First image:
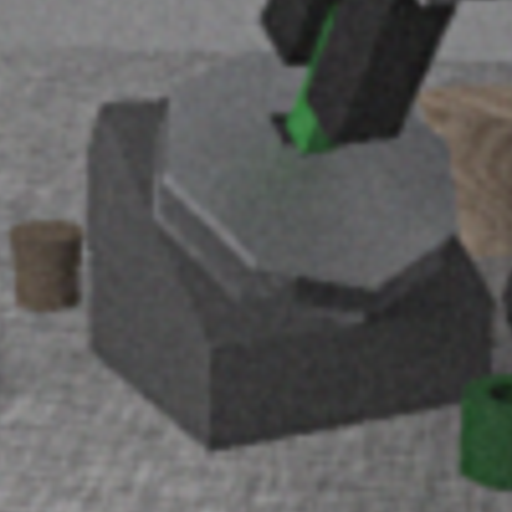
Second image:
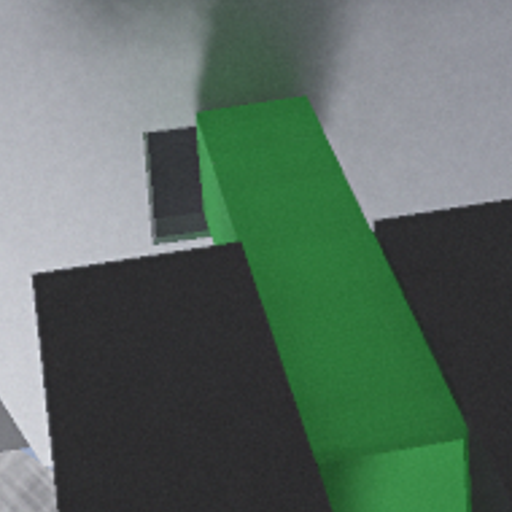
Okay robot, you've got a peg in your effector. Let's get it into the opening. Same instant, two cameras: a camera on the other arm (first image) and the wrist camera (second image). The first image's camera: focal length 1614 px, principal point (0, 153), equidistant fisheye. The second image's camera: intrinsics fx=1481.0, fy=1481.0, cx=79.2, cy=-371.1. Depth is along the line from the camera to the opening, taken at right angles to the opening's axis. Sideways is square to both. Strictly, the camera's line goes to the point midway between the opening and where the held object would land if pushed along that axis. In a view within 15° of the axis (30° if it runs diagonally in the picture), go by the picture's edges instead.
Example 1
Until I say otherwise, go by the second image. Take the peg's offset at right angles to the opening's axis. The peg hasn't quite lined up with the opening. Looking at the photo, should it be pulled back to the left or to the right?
It should be pulled back to the left.
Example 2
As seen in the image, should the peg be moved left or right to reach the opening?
Left
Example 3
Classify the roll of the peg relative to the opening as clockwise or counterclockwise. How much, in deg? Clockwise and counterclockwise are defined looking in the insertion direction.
1° counterclockwise
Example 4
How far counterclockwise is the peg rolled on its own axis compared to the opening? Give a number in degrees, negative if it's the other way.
1
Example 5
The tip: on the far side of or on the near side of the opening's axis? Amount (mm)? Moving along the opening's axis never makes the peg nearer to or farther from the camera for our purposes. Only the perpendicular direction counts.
1.1 mm to the near side
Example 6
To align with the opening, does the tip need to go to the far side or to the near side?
Far side
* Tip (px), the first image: (311, 139)
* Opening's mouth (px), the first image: (296, 128)
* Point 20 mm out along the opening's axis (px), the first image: (323, 60)
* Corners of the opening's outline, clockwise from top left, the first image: (269, 115), (306, 111), (323, 142), (285, 146)
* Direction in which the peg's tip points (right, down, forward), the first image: [-0.16, 0.69, 0.71]
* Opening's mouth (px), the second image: (210, 180)
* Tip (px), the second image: (254, 152)
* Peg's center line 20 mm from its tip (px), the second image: (320, 322)
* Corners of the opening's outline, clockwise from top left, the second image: (147, 135), (265, 119), (271, 224), (156, 240)
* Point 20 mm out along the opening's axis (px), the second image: (268, 356)
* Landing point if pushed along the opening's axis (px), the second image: (253, 151)
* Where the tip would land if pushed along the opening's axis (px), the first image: (311, 139)
